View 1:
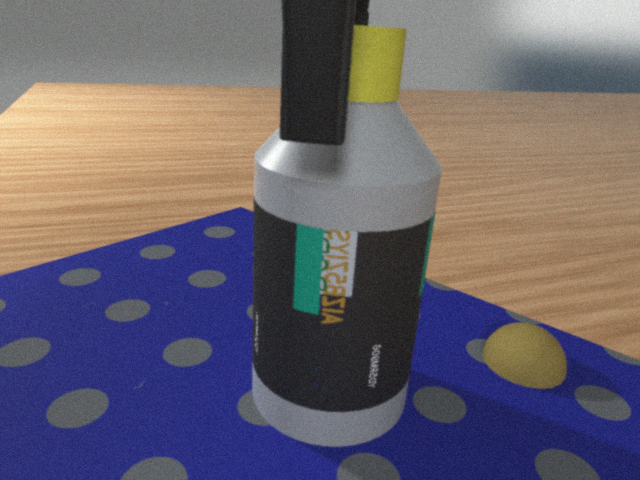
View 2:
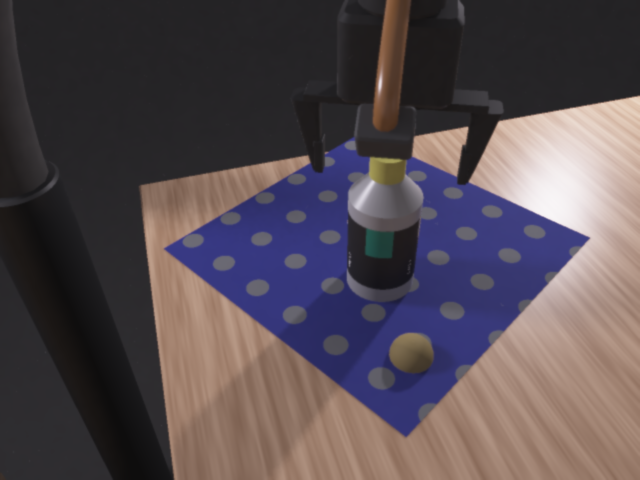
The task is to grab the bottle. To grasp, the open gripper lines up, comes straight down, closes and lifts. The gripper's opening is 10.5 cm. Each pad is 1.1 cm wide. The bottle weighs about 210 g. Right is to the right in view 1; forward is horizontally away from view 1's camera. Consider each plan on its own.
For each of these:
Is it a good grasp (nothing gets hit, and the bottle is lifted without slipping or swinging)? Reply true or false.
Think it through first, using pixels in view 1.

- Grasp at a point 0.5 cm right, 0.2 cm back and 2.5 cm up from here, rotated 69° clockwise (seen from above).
Open fingertips: (169, 3) and (512, 27)
Their height above the table: 13.5 cm
Way in: clear.
Between the pads: nothing. They close 0.2 cm short of it.
Answer: false

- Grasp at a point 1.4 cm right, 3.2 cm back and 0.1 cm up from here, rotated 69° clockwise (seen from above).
Open fingertips: (179, 116) and (563, 122)
Their height above the table: 11.1 cm
Way in: clear.
Between the pads: nothing. They close 1.1 cm to the side of it.
Answer: false
